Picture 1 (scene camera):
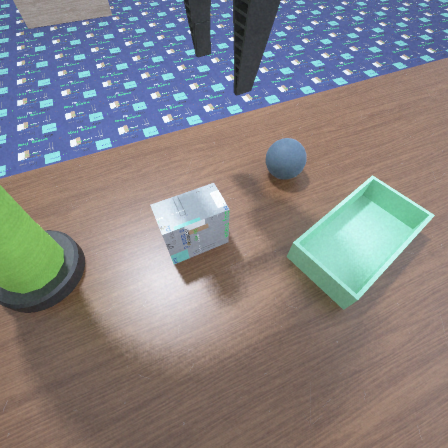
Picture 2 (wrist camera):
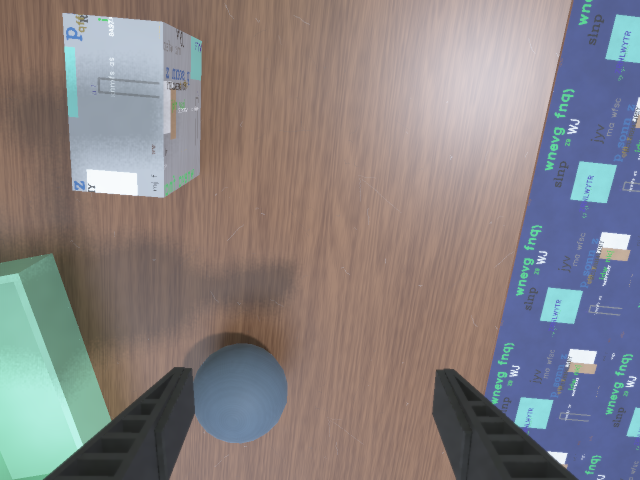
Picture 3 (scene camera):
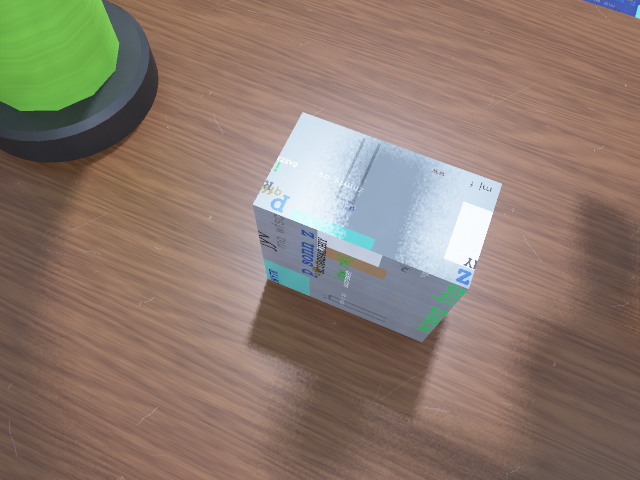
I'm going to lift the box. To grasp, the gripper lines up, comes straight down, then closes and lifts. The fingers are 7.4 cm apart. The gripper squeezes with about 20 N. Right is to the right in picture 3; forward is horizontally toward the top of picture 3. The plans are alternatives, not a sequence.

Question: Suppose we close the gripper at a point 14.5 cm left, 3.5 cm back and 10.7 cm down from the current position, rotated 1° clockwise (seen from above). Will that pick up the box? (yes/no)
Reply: no

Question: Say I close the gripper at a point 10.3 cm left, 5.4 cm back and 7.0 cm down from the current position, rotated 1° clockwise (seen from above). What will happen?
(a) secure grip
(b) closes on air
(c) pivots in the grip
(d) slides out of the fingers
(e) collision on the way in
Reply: b

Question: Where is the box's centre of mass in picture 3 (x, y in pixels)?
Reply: (367, 238)

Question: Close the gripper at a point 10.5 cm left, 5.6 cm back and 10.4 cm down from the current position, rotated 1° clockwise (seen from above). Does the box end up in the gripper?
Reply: Yes.

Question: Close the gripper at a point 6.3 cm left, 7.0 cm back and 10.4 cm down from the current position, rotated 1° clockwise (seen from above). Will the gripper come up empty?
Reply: Yes

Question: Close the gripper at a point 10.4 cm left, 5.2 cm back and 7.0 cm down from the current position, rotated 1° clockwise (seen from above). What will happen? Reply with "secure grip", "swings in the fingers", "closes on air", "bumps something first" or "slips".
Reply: closes on air
